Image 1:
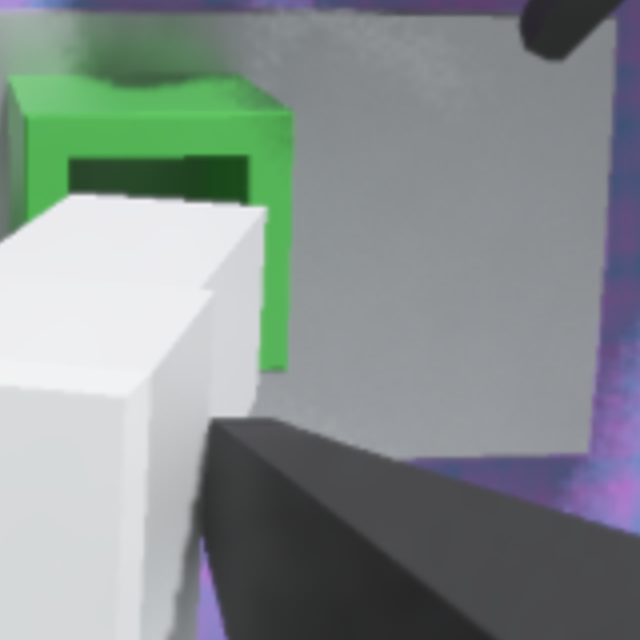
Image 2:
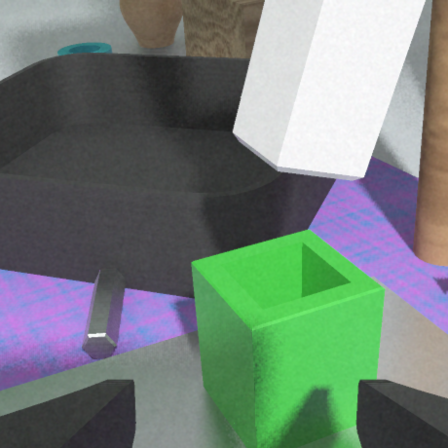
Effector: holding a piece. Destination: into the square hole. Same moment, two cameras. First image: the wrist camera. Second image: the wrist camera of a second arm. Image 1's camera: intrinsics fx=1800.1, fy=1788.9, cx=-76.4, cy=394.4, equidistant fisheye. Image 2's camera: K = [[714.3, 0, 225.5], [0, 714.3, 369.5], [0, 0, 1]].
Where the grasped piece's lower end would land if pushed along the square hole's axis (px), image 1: (139, 241)
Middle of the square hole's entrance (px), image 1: (159, 245)
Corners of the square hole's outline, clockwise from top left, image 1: (68, 157), (250, 155), (247, 331), (68, 335)
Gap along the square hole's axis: 21.2 mm
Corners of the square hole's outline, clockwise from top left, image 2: (220, 264), (302, 241), (351, 282), (263, 309)
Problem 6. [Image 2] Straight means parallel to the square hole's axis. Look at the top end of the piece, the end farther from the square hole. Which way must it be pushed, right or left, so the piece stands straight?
Left
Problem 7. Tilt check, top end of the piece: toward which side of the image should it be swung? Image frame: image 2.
Left
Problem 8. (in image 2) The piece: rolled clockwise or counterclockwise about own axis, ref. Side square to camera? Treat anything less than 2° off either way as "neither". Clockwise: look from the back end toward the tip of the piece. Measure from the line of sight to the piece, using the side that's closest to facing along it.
Counterclockwise
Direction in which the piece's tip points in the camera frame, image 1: [0.32, -0.27, 0.91]
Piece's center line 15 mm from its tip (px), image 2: (322, 66)
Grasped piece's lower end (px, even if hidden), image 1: (167, 293)
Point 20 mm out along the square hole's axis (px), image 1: (188, 294)
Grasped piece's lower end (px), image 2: (295, 160)
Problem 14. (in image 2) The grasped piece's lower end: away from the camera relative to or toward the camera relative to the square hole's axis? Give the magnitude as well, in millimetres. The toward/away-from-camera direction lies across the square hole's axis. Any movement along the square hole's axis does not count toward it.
0.6 mm away
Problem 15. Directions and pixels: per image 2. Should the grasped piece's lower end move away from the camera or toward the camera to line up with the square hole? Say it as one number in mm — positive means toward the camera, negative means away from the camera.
0.6
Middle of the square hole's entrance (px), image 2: (284, 273)
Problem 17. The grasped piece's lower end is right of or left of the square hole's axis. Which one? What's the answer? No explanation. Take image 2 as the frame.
Right
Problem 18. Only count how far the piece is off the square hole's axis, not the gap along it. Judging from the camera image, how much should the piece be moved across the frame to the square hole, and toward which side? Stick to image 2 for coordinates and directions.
2.0 mm toward the left
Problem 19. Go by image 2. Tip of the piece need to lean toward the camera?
No
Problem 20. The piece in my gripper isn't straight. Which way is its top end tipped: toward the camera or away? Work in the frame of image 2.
Away from the camera.
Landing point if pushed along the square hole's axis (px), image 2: (294, 271)
